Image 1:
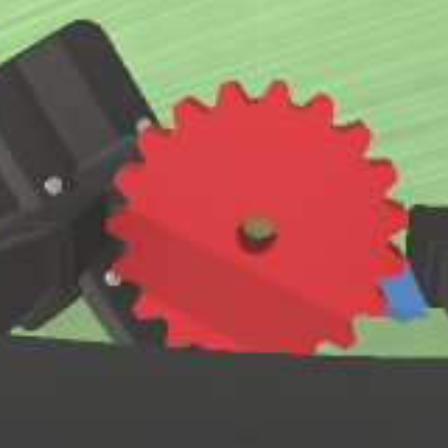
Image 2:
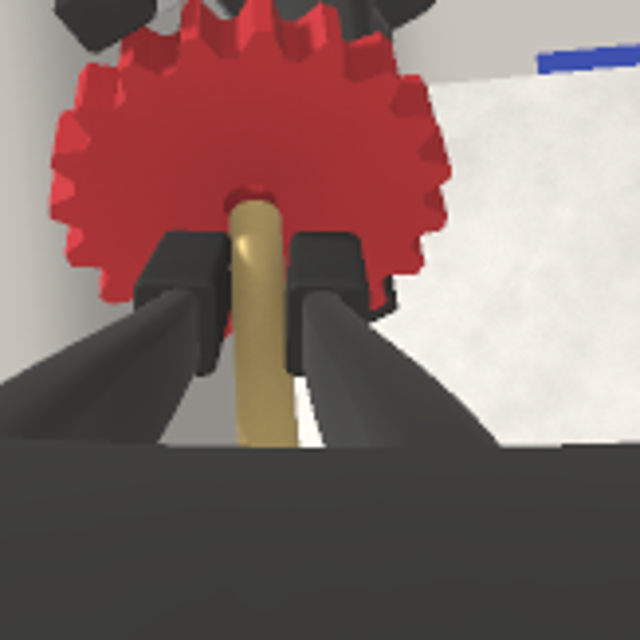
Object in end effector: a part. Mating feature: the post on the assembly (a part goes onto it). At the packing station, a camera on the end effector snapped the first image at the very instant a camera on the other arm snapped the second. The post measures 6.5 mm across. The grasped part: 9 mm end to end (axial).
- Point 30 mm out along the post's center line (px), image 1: (247, 271)
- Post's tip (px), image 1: (259, 222)
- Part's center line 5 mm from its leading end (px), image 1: (257, 229)
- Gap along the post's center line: 2 mm
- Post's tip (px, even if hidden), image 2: (254, 215)
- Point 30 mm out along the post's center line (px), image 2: (247, 82)
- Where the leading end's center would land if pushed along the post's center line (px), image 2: (251, 218)
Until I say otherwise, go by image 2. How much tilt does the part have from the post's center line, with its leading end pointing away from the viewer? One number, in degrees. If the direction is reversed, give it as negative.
0
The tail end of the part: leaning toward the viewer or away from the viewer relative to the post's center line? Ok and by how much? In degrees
0°
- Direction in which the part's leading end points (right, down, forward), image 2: [0.07, 0.59, -0.80]
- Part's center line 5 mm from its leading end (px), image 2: (249, 181)
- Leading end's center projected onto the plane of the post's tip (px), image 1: (259, 220)
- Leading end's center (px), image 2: (250, 206)
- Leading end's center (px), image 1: (258, 223)
